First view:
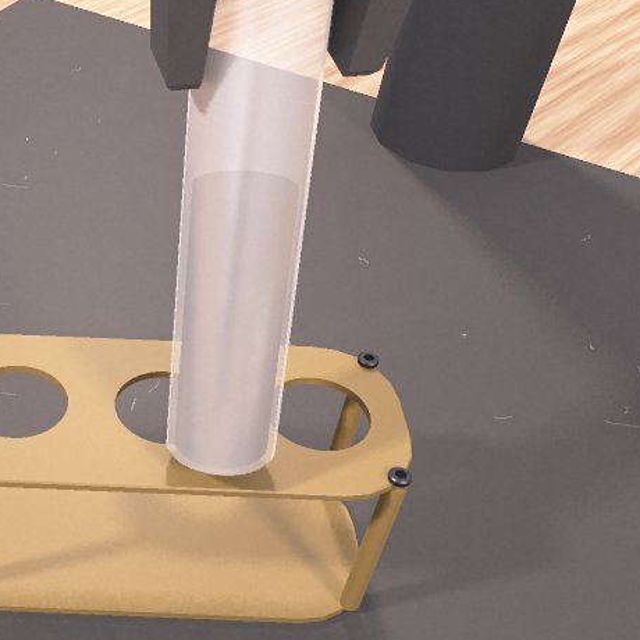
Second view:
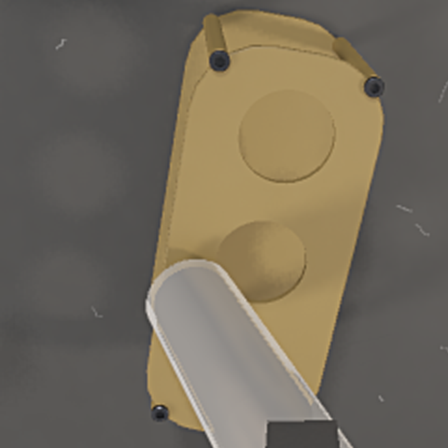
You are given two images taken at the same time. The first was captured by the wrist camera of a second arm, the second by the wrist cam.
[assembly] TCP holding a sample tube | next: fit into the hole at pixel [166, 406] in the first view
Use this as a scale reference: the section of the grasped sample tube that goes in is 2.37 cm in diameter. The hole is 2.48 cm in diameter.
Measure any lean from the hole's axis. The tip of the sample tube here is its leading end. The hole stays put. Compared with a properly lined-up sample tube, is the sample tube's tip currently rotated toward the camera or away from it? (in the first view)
The tip is rotated 14.4° toward the camera.

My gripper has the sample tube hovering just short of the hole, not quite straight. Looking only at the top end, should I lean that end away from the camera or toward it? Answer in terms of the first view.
Toward the camera.

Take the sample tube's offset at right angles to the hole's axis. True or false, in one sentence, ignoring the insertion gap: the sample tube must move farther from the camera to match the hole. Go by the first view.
True, it must move farther from the camera.

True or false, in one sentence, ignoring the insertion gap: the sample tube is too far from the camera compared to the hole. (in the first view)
False, it is not too far from the camera.

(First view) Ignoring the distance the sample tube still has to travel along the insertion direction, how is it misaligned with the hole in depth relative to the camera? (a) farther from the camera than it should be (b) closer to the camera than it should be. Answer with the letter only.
b

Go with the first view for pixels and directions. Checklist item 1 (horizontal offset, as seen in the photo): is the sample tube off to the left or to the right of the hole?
Right

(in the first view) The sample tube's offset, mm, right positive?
13.5 mm

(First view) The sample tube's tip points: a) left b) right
b

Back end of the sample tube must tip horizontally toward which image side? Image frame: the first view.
Right

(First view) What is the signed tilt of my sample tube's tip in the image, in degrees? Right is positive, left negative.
4.4°
